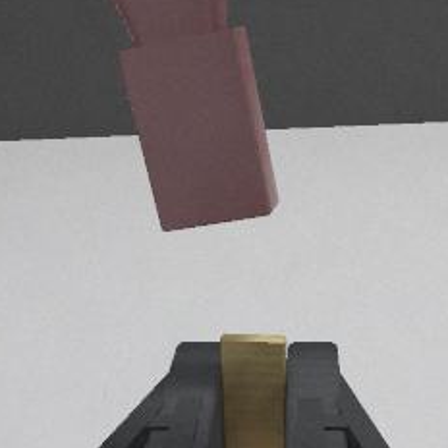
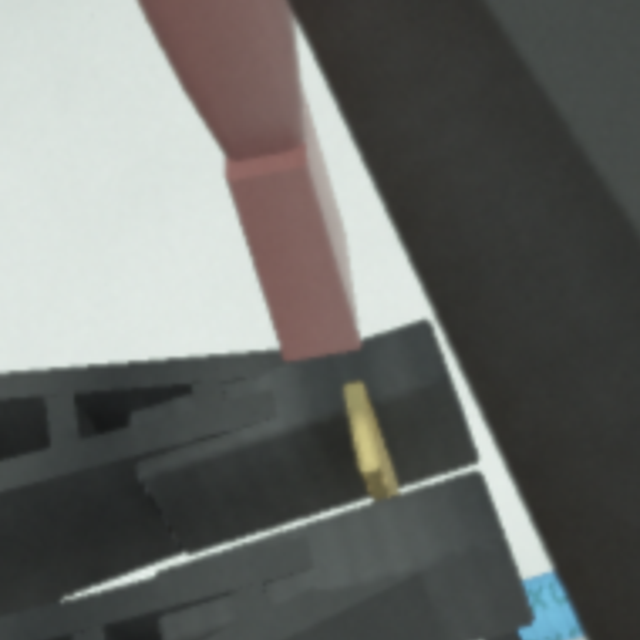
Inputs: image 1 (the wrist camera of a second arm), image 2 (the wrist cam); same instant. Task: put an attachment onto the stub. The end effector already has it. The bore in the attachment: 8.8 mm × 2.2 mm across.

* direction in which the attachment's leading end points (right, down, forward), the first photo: [0.18, 0.92, 0.34]
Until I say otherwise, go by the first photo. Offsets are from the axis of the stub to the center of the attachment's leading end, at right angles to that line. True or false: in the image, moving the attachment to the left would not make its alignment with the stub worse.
False
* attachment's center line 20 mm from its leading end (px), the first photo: (183, 46)
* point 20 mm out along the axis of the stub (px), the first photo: (250, 179)
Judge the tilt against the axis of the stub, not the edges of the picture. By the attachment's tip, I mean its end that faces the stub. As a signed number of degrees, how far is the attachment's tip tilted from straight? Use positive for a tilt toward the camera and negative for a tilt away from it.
+2°
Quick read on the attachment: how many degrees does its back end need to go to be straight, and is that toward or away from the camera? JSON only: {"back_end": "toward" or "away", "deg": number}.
{"back_end": "toward", "deg": 2}
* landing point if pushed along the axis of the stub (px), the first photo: (225, 336)
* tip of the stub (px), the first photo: (253, 335)
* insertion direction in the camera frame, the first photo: [0.00, 0.93, 0.37]
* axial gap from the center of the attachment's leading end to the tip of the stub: 15 mm
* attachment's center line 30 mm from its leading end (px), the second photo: (235, 30)
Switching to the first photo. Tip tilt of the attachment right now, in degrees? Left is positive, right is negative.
-11°
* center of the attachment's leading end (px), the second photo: (316, 295)
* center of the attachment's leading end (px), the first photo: (221, 217)
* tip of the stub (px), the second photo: (360, 422)
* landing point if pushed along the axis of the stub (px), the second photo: (349, 387)
